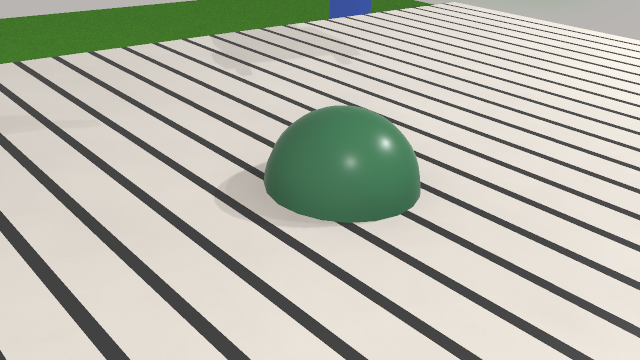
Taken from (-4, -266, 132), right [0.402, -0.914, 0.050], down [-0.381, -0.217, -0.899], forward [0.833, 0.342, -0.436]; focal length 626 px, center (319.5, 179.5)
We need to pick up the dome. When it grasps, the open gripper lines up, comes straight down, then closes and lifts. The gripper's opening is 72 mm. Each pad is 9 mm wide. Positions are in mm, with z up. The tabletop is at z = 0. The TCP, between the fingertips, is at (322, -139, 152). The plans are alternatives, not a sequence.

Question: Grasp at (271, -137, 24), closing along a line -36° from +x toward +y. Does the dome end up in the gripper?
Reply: No

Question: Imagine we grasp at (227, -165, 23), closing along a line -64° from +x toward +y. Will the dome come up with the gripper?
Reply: No.

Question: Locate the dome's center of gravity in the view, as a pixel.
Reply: (344, 157)
